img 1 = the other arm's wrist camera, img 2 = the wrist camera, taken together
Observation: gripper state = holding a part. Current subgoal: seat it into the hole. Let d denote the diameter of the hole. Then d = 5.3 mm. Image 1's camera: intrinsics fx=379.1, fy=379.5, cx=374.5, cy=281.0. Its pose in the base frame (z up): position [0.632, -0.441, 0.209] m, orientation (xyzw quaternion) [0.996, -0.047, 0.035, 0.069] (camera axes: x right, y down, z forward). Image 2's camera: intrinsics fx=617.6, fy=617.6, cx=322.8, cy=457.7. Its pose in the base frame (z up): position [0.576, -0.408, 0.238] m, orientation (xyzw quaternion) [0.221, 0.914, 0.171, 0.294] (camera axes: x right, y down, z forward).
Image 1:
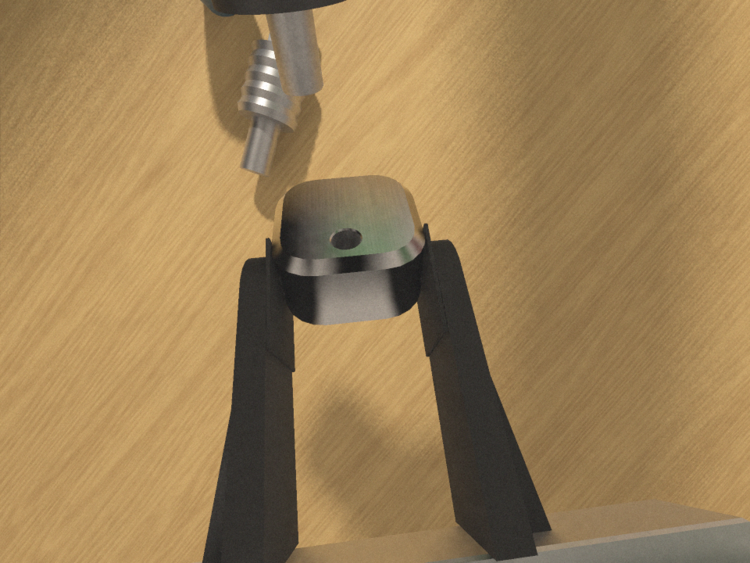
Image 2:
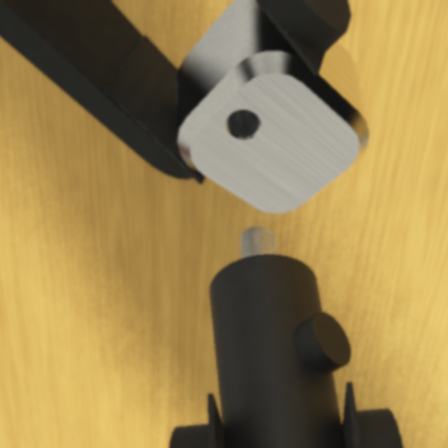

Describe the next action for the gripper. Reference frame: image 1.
Move the part 3.2 mm right and 2.2 mm away from the camera. Then slide it straight in.
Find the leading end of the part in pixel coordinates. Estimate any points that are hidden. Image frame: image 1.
(303, 88)
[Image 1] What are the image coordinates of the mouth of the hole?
(345, 238)
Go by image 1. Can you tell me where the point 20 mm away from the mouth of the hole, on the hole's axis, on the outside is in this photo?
(333, 129)
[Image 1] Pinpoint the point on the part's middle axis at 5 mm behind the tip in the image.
(294, 42)
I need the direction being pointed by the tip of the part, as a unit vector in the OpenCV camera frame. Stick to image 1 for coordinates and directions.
[0.06, 0.70, 0.71]
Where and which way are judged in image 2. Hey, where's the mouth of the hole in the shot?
(243, 125)
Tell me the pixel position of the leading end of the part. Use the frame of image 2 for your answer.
(256, 238)
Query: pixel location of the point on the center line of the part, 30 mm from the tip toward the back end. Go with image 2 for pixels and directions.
(282, 426)
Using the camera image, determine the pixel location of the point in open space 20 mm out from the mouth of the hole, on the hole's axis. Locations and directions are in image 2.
(251, 221)
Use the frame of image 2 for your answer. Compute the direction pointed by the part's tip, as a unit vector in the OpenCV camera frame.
[-0.15, -0.93, 0.34]
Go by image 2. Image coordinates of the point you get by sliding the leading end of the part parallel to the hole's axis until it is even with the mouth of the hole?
(245, 104)
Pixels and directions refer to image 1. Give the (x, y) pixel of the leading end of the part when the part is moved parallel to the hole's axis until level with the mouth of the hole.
(328, 248)
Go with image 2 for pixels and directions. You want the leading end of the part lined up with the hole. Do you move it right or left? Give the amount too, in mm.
Left, 0.6 mm
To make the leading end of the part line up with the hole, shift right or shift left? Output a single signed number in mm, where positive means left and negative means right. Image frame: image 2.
0.6
